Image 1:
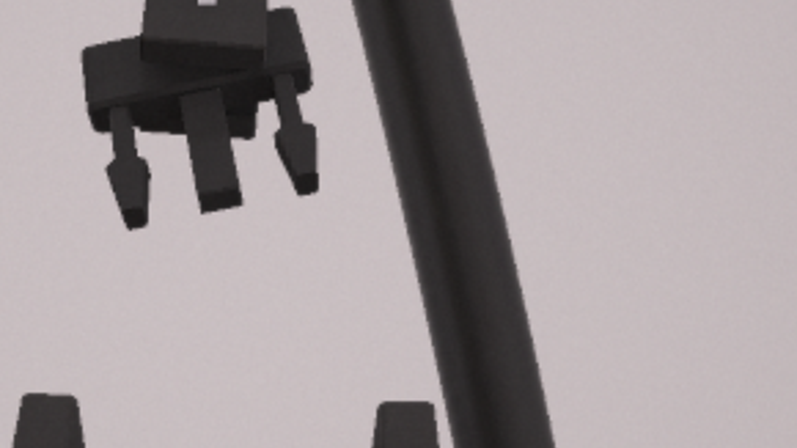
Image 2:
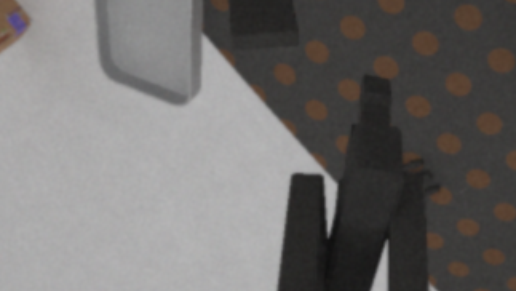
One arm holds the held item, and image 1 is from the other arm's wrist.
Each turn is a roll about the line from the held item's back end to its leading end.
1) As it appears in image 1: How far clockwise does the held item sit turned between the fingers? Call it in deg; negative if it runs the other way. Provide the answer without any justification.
-10.9
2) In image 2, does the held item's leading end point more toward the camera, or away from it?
away
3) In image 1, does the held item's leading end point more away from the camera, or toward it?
toward
